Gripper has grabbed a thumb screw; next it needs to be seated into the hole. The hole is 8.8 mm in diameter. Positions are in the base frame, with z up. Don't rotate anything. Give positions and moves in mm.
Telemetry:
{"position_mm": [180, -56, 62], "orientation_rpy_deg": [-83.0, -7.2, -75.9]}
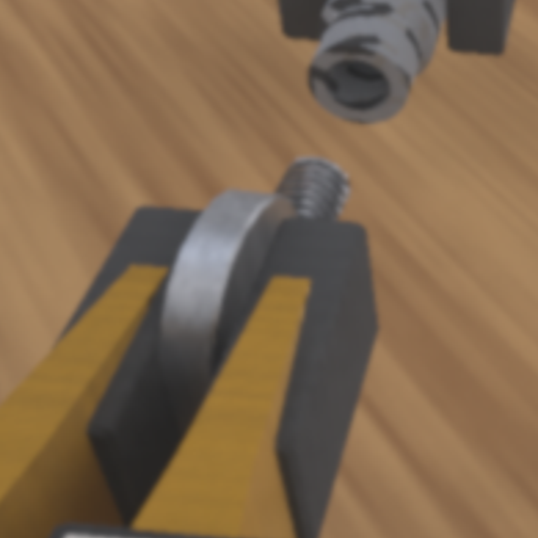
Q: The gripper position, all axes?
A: [180, -56, 62]
